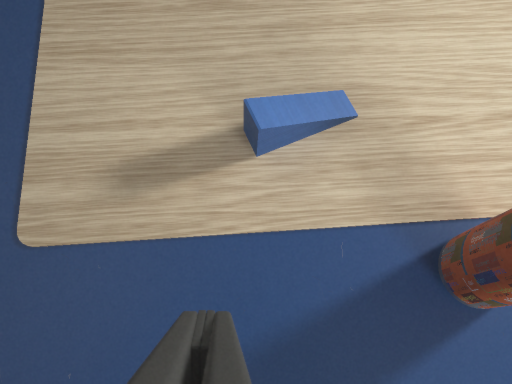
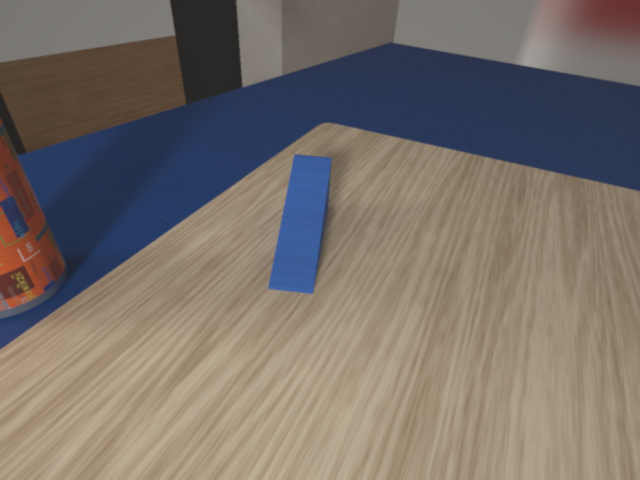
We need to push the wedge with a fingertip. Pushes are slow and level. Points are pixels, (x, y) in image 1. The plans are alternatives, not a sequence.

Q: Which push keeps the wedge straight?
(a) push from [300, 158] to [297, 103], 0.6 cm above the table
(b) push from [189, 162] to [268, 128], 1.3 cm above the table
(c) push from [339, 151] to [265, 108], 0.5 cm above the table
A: (b)

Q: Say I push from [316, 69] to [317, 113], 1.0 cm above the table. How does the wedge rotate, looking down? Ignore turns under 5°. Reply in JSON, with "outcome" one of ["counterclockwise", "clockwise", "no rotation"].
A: {"outcome": "clockwise"}

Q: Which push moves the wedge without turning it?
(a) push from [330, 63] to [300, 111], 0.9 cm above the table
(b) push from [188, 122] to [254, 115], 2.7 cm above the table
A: (b)
